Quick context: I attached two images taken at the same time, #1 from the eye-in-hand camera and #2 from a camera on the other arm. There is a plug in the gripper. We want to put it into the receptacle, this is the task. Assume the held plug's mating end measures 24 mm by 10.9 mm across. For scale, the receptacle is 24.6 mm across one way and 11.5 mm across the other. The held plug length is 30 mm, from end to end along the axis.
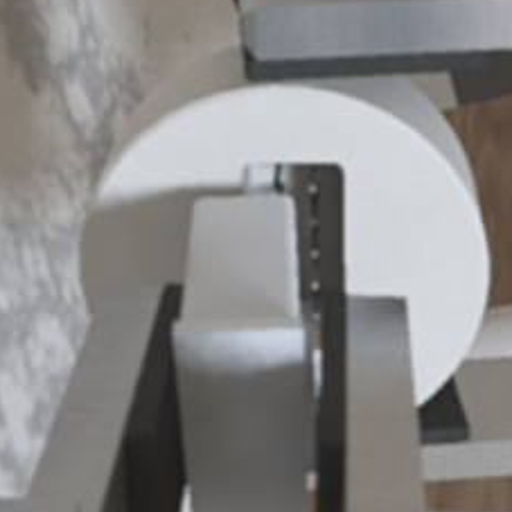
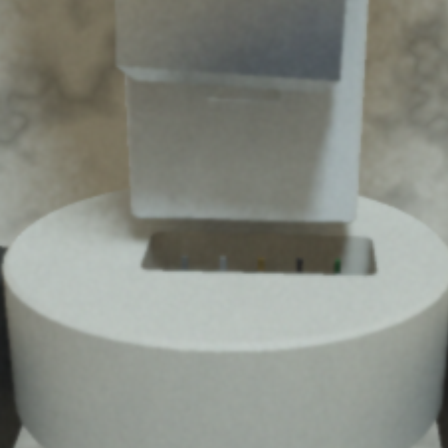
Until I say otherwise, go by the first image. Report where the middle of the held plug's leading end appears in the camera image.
(248, 291)

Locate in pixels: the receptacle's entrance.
(296, 260)

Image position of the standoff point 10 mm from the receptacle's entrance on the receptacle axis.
(292, 304)

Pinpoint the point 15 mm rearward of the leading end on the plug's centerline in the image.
(247, 362)

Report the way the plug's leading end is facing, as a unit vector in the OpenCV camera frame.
[-0.04, -0.53, 0.85]

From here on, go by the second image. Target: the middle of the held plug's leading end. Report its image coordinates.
(246, 201)

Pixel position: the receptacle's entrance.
(260, 252)

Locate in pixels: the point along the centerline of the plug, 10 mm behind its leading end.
(246, 114)

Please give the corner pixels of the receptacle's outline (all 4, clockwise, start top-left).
(152, 231), (372, 236), (378, 276), (138, 270)

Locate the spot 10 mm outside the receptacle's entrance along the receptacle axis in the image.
(261, 163)

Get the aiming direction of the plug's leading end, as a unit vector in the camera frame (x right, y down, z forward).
[-0.03, 0.89, 0.45]

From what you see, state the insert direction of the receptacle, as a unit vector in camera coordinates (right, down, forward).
[-0.03, 0.92, 0.40]

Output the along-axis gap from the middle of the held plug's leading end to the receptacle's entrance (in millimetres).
3.9

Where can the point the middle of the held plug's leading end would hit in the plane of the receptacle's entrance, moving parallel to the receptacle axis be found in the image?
(246, 234)

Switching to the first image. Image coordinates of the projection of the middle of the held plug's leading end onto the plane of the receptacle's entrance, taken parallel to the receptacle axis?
(250, 275)

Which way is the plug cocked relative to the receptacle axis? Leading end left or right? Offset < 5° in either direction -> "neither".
neither

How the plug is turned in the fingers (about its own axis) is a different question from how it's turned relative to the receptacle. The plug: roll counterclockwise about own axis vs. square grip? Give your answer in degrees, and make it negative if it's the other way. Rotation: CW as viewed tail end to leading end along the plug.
3

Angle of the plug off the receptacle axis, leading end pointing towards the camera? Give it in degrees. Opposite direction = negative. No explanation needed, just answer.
0

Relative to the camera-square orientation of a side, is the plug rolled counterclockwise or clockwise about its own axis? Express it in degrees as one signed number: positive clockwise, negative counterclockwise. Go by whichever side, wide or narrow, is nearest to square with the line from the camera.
-4

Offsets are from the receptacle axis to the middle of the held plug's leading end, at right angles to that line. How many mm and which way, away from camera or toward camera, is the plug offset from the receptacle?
2.5 mm away from the camera.

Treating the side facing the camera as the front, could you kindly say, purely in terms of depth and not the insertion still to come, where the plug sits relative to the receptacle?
Behind it
